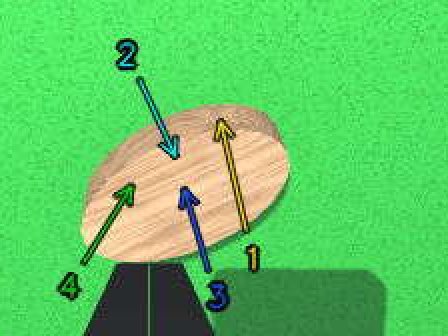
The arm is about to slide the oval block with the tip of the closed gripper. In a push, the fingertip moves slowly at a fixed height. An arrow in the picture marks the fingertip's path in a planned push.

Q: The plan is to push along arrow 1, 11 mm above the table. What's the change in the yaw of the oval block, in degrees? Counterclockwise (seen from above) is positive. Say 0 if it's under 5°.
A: 48
